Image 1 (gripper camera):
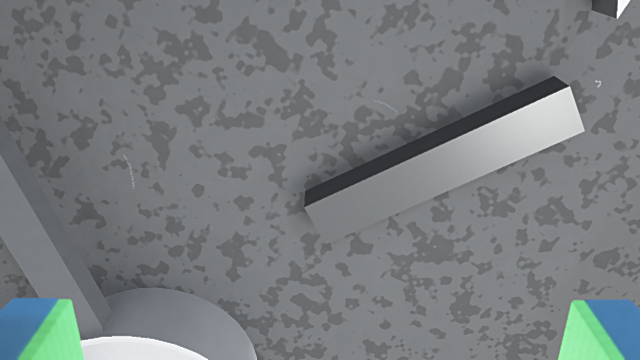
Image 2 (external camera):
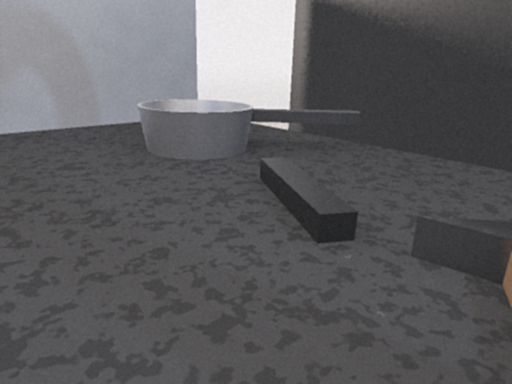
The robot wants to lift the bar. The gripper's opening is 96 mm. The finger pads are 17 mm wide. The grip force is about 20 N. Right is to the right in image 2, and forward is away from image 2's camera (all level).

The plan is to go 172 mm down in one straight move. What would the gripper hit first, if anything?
Nothing
